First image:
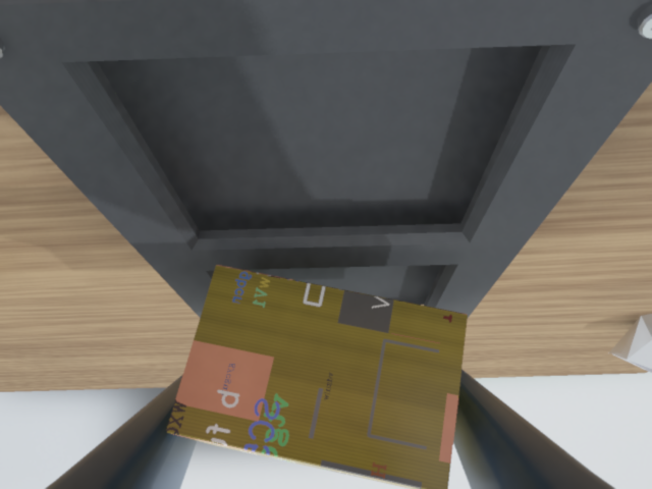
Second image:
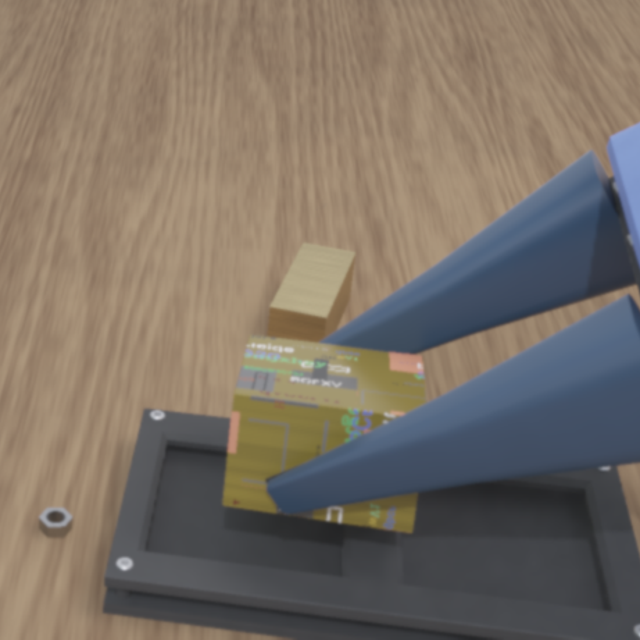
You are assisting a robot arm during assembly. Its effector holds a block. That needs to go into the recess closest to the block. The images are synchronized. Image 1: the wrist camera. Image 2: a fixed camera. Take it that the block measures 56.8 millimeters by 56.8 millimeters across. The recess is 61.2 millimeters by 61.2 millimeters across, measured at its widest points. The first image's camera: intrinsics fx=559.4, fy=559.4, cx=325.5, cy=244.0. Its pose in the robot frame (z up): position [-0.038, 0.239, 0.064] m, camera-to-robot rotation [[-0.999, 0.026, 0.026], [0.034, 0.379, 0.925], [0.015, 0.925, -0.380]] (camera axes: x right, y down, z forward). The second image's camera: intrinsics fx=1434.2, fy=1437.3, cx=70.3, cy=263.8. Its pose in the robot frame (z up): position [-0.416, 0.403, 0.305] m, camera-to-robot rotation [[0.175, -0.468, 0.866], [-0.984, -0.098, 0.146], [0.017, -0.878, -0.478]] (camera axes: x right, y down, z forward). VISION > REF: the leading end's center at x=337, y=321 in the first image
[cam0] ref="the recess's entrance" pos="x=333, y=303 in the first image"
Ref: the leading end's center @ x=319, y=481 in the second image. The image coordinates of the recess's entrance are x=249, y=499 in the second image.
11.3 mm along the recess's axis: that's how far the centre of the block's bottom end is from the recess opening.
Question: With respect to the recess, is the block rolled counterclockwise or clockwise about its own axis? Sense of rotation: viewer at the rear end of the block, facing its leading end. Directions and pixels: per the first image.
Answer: clockwise

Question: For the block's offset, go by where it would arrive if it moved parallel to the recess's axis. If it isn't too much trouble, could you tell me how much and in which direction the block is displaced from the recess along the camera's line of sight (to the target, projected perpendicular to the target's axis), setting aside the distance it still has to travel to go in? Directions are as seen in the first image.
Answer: 22 mm toward the camera

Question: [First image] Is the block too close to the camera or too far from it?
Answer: Too close

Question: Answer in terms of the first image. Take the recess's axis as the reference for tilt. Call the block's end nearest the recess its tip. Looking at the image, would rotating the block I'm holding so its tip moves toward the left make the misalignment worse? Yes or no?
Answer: No
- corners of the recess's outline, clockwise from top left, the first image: x=215, y=273, x=449, y=267, x=420, y=325, x=251, y=329
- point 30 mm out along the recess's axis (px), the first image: x=336, y=402
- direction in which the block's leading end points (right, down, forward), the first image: [0.20, -0.91, 0.37]
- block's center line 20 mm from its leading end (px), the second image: x=326, y=423
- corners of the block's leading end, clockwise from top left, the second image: x=239, y=435, x=408, y=459, x=412, y=533, x=222, y=505
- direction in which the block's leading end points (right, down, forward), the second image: [-0.06, 0.96, 0.28]
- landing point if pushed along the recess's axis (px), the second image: x=316, y=509
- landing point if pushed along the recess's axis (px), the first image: x=336, y=281

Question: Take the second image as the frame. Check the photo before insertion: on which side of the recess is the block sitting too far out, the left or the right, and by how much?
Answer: The right, 22 mm

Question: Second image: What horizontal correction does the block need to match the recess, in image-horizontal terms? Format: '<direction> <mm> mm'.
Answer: left 22 mm
